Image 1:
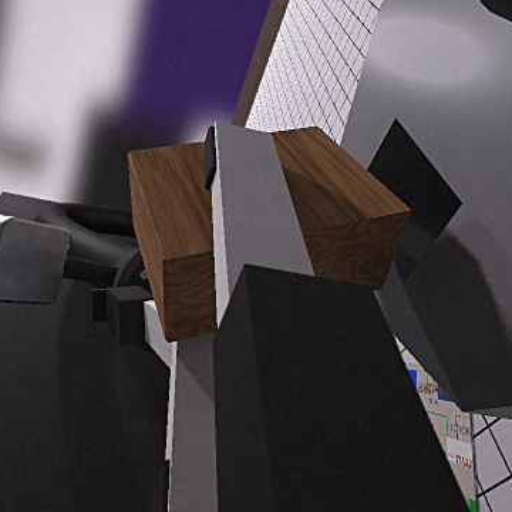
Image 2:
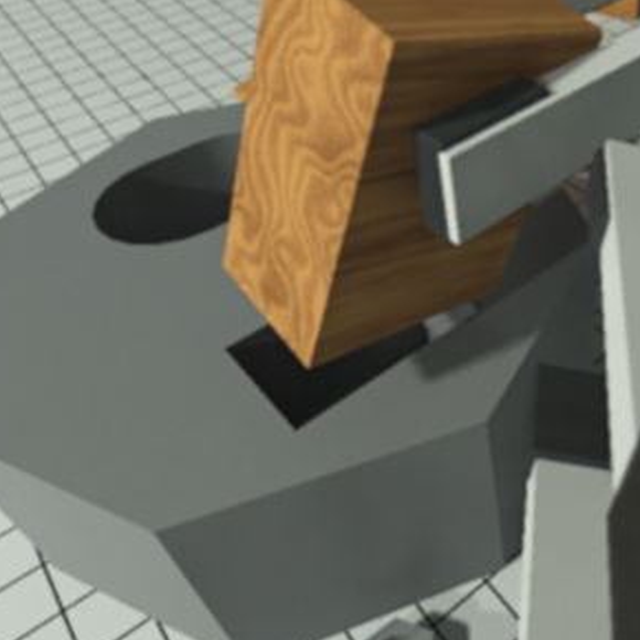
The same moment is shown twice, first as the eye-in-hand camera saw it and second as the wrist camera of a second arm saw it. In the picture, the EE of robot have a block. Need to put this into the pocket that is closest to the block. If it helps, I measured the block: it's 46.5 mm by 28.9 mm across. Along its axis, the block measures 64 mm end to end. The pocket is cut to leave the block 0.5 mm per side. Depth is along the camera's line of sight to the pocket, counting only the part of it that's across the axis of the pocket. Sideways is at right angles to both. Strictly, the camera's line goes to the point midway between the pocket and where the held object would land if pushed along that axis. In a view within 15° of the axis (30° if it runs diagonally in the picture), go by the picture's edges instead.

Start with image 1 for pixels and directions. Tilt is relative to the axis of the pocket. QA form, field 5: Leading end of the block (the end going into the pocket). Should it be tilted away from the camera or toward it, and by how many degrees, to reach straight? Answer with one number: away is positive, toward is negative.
-9°

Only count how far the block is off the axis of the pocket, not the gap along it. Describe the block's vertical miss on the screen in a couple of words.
Too far down

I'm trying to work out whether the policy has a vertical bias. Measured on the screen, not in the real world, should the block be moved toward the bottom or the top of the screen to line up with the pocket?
Top

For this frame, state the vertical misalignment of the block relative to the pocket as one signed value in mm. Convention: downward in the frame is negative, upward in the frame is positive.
-5.6 mm

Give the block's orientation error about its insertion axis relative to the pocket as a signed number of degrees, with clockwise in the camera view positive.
-2°

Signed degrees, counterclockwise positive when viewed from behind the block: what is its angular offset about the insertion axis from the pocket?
+2

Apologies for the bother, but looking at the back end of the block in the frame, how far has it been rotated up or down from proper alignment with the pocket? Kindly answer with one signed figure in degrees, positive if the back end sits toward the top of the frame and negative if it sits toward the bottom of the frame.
-20°
